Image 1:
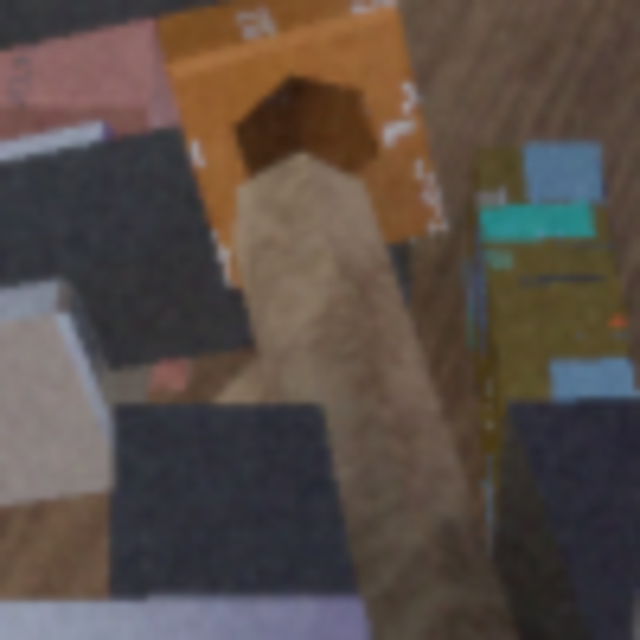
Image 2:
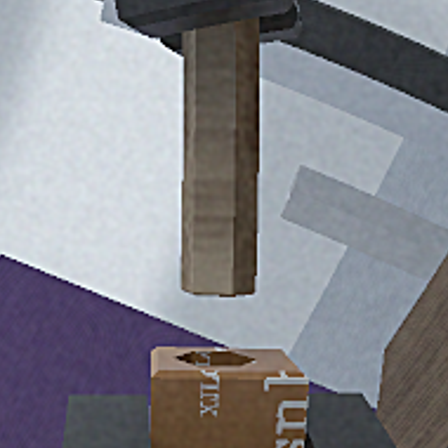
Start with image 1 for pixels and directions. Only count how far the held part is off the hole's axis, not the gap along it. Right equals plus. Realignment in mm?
2.6 mm
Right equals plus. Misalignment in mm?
-2.6 mm
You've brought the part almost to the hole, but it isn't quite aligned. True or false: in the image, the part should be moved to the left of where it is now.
False
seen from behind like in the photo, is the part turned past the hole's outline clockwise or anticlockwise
clockwise
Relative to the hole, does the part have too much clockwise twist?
Yes.
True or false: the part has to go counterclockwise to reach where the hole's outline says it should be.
True.
